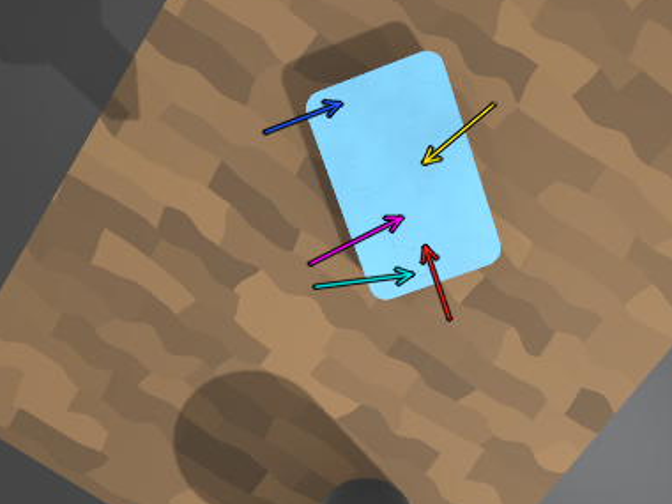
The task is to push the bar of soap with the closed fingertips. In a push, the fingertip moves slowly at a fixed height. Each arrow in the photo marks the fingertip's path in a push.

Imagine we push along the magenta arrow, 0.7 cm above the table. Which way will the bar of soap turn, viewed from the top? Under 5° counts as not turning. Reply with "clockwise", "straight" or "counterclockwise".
counterclockwise
